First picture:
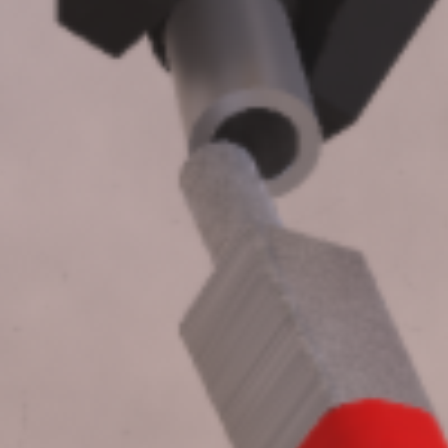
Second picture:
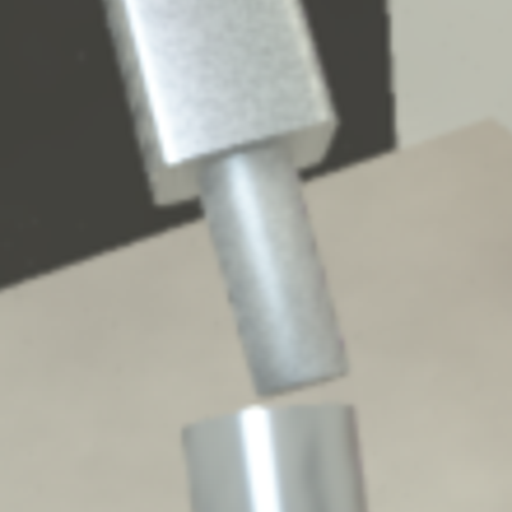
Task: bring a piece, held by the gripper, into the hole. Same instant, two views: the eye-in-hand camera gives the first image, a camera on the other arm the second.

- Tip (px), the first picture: [215, 173]
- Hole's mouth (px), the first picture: [255, 147]
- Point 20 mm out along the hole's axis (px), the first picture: [289, 281]
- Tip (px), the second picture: [304, 385]
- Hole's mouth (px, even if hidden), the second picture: [267, 419]
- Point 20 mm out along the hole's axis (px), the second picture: [233, 160]
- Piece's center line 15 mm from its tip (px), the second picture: [252, 199]
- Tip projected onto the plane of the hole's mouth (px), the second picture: [308, 418]
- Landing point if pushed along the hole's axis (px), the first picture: [212, 156]

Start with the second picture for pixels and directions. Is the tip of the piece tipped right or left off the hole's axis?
Right

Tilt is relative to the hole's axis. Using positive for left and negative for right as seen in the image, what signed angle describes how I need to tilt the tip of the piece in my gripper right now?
8.2°

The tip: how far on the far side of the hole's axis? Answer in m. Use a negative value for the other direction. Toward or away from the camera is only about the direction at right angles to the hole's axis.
0.0032

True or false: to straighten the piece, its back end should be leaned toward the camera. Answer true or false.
false

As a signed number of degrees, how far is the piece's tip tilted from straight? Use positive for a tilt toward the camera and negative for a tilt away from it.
-3.6°

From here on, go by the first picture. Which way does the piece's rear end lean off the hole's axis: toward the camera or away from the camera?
Away

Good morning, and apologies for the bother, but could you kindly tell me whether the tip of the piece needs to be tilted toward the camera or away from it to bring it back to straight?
Away
